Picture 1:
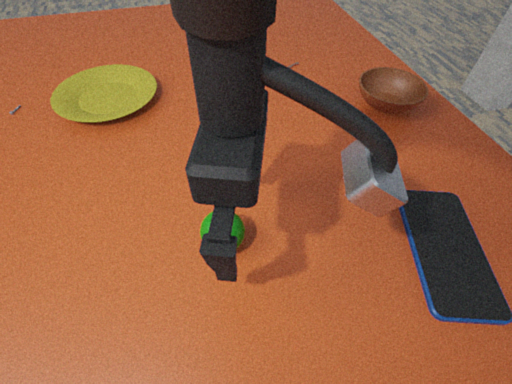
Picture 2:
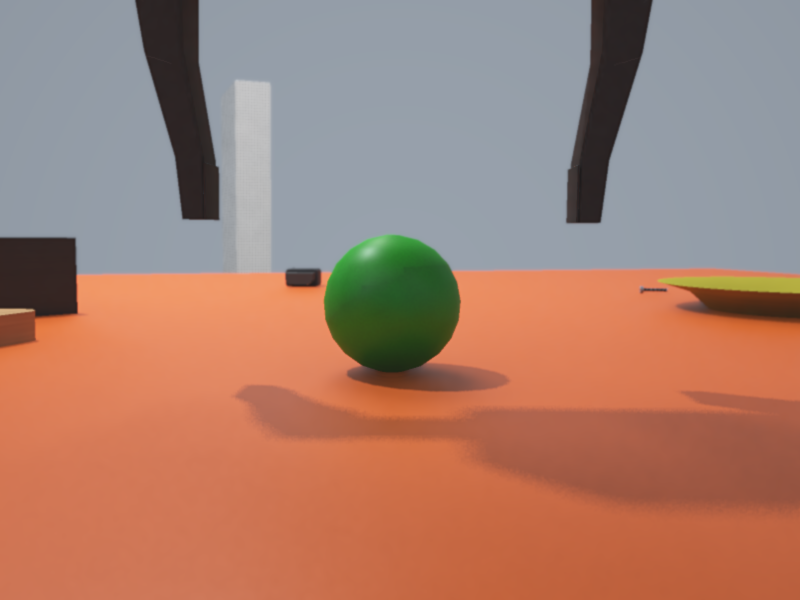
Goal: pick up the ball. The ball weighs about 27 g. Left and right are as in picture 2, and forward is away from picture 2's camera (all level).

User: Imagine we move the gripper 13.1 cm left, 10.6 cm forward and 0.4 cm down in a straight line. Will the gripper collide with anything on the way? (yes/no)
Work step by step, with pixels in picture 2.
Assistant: Path of the gripper's tip: (391, 221) to (93, 229)
Height above the table: 4.8 cm to 4.5 cm
Nothing is in the way.
Answer: no
